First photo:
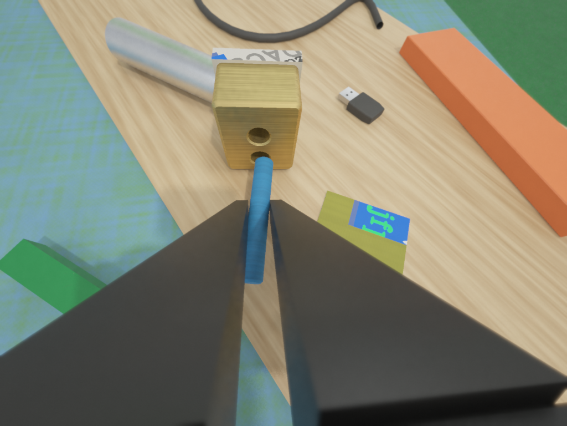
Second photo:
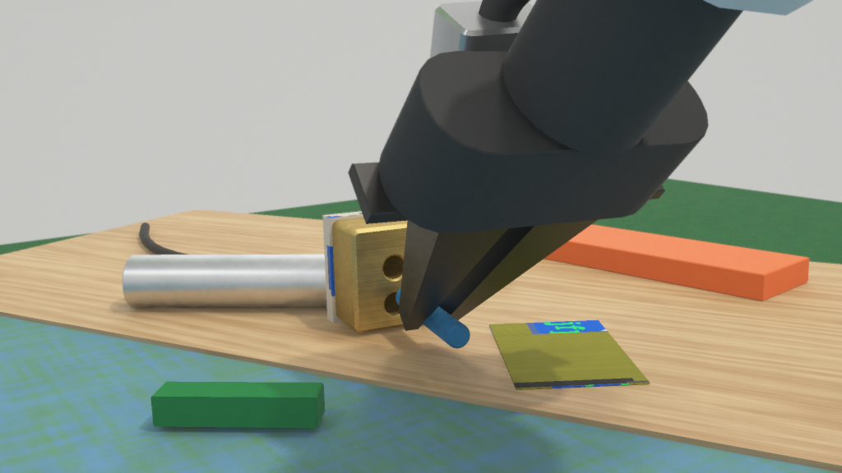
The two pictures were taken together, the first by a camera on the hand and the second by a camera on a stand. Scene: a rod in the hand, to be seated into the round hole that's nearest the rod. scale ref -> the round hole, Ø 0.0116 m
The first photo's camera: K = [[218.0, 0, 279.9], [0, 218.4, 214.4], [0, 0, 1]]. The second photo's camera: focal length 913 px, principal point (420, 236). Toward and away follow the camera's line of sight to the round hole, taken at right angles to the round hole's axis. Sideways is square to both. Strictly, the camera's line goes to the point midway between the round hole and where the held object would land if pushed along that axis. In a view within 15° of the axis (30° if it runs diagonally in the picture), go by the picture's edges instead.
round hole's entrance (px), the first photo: (260, 158)
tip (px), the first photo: (264, 161)
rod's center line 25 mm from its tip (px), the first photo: (260, 199)
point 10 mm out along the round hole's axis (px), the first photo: (260, 172)
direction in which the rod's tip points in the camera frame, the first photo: [0.06, -0.91, 0.40]
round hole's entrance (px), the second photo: (395, 304)
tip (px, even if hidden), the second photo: (405, 296)
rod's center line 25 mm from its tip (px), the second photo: (423, 309)
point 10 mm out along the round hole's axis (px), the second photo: (404, 309)
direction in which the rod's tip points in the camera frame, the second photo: [-0.34, -0.19, 0.92]
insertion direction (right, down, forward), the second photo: [-0.42, -0.17, 0.89]
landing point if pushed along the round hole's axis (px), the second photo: (400, 293)
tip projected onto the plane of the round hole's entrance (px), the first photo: (264, 153)
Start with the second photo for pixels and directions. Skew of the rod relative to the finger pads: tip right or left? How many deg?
7° right
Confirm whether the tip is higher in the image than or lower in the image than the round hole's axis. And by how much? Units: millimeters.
5.6 mm higher
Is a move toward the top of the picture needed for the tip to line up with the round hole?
no
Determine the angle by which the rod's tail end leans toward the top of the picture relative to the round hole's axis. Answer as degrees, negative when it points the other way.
-3
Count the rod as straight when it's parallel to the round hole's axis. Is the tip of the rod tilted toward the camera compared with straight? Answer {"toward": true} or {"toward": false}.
{"toward": false}
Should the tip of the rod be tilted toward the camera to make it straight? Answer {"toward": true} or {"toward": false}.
{"toward": true}
